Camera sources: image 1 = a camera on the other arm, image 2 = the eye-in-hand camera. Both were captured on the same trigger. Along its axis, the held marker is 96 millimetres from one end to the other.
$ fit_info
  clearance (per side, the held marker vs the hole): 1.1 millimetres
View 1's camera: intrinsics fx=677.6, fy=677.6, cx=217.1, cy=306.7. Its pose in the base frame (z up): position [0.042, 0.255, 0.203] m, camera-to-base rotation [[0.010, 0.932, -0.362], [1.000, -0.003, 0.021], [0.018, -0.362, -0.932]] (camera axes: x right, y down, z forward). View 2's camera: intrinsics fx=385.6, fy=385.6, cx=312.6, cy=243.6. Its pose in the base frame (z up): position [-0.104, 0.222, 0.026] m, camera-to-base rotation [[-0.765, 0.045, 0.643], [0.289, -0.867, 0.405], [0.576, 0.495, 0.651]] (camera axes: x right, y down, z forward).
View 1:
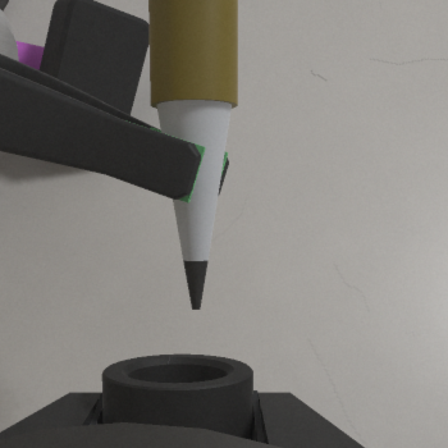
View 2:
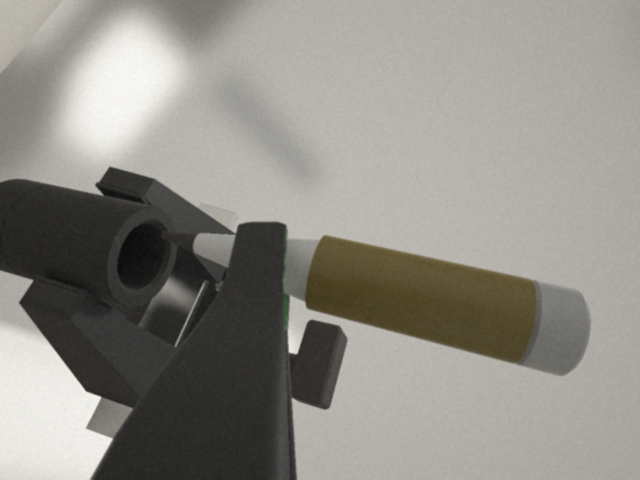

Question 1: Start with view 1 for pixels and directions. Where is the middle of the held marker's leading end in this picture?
[196, 309]

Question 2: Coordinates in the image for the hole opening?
[178, 369]

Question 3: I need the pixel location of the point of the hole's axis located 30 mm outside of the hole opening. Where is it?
[176, 216]

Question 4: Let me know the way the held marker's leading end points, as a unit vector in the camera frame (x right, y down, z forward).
[0.00, 0.99, 0.15]

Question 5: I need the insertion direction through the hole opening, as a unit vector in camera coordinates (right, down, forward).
[0.00, 0.99, 0.14]

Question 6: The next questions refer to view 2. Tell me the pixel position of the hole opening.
[146, 257]

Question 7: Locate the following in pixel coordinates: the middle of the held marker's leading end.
[163, 235]

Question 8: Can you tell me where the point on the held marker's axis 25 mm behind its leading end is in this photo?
[251, 256]

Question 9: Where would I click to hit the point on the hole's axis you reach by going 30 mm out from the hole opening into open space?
[239, 280]

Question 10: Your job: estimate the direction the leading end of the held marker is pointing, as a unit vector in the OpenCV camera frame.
[-0.95, -0.21, 0.24]

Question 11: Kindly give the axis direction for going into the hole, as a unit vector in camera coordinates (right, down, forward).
[-0.95, -0.20, 0.25]

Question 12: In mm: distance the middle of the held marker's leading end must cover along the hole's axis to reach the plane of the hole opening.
10 mm

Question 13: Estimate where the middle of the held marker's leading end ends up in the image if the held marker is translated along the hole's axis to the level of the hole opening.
[130, 227]

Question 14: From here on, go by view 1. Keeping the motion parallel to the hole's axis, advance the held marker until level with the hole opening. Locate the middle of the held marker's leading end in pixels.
[196, 356]

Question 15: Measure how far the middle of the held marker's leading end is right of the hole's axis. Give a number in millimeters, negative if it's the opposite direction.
4

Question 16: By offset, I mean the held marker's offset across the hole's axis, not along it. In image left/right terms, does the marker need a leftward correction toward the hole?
Yes

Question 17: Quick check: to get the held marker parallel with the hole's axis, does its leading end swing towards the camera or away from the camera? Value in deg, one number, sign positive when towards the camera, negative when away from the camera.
1

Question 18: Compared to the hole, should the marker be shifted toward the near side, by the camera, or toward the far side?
Toward the near side, 11 mm.

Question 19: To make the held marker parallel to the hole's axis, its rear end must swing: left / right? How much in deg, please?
0°

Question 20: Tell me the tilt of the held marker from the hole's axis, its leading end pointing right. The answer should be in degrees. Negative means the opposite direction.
0

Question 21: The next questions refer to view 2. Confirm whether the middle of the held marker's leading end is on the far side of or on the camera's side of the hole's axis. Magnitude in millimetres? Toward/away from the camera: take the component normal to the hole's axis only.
10 mm to the camera's side
